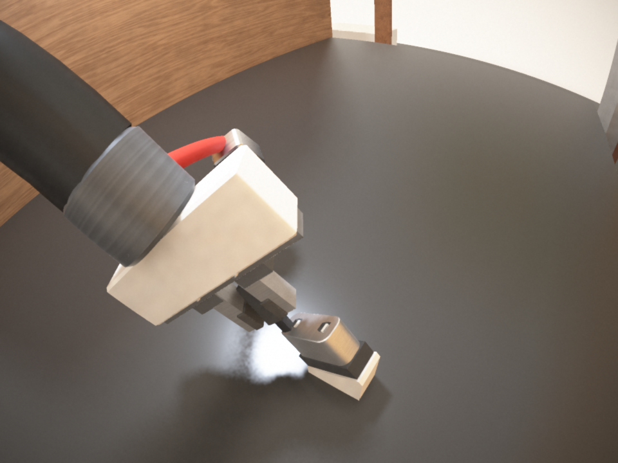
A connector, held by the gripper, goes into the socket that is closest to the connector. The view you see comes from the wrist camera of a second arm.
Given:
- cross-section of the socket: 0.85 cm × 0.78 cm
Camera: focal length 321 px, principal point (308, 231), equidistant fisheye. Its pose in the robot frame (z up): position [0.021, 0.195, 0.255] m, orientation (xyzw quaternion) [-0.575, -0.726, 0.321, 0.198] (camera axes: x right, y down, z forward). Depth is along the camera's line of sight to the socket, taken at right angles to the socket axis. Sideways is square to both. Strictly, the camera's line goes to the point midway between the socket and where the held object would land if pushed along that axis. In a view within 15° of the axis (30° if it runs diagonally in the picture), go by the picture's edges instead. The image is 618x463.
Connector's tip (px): (288, 328)
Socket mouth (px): (296, 322)
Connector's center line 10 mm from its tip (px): (279, 319)
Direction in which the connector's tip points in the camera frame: [0.57, 0.77, 0.30]
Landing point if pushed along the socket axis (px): (290, 330)
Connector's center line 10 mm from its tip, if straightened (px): (279, 319)
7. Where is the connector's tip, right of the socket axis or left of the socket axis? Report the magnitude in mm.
7 mm left
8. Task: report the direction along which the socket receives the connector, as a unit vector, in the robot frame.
[0.20, 0.58, -0.79]
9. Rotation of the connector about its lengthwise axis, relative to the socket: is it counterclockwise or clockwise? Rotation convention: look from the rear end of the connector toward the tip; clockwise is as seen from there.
Counterclockwise
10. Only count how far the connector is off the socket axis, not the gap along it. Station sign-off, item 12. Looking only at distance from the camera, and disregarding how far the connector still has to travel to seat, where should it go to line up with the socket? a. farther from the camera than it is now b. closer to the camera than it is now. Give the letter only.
a
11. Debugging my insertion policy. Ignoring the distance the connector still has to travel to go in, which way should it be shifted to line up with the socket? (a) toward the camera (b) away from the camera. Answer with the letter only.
b
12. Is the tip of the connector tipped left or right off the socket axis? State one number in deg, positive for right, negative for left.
0
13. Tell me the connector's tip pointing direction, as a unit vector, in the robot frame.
[0.20, 0.58, -0.79]
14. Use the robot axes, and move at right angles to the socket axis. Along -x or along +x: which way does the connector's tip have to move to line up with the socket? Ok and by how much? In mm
7 mm -x
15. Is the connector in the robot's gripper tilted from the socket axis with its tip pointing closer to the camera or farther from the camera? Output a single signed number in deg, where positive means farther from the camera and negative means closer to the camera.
0
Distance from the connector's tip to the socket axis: 7 mm
